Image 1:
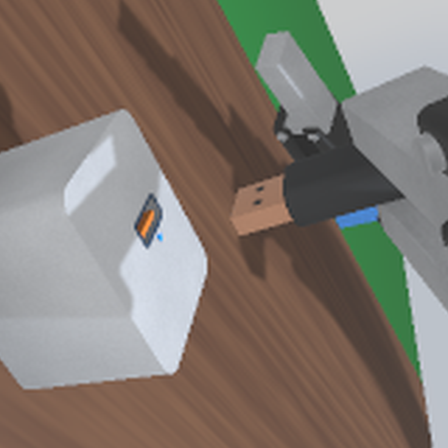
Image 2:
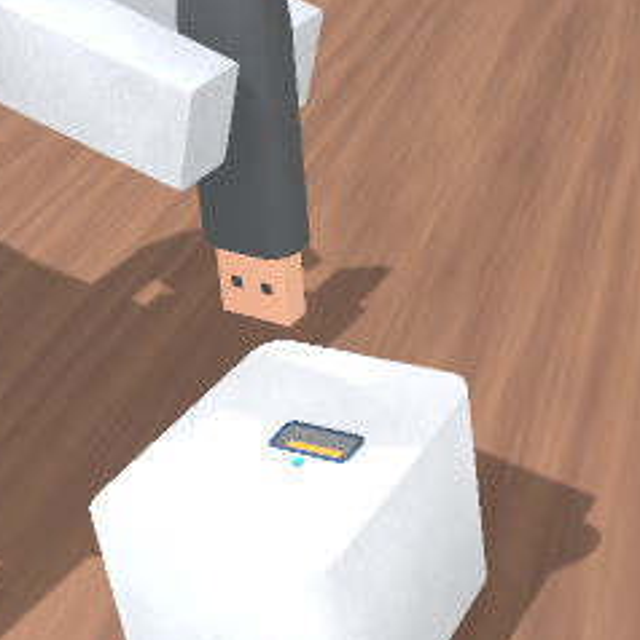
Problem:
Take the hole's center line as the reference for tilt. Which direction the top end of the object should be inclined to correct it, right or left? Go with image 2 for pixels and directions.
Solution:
It should be inclined to the left.

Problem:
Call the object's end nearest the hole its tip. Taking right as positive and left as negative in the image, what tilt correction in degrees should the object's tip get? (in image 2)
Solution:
4°

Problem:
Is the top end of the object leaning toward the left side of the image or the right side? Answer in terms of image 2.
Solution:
Right side

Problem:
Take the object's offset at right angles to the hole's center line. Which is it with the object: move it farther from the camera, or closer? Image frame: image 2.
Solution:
Move it closer to the camera, 3 mm.

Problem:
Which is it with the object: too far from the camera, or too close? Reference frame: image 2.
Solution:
Too far from the camera, 3 mm.

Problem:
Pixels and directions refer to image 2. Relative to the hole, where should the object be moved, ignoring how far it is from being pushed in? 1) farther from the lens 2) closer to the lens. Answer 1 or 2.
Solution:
2

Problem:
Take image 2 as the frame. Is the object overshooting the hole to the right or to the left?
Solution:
left

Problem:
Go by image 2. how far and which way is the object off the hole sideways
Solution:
4 mm left

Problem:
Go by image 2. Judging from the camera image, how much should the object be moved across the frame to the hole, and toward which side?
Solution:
4 mm toward the right
